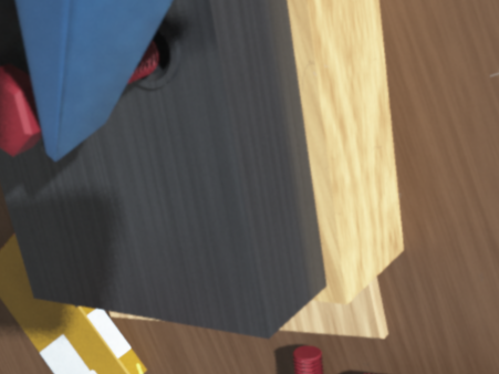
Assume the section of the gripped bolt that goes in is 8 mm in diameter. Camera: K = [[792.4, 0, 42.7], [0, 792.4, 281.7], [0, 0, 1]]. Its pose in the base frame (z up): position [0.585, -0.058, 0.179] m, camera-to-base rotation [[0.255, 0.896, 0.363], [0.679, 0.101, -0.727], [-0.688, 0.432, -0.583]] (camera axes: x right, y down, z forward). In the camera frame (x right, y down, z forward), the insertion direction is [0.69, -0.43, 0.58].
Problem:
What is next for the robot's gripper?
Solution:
It's lined up and straight, so slide it straight in.
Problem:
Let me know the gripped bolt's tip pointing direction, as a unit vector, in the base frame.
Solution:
[0.00, 0.00, -1.00]
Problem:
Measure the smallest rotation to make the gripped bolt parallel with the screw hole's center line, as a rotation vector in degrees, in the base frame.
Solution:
[0, 0, 0]
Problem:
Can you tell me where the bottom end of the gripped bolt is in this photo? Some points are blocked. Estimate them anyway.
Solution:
[142, 54]
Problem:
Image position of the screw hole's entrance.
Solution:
[146, 52]
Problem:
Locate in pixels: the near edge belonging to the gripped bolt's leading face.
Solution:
[157, 47]
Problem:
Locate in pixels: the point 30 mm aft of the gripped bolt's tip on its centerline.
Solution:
[34, 100]
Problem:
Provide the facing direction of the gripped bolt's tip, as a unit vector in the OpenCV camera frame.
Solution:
[0.69, -0.43, 0.58]
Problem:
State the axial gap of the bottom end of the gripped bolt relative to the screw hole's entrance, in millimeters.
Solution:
1 mm
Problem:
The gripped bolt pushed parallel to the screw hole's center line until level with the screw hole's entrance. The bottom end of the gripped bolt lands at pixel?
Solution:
[147, 52]
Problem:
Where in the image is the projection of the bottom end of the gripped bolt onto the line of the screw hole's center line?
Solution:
[142, 54]
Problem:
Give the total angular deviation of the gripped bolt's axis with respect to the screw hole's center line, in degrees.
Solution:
0.0°
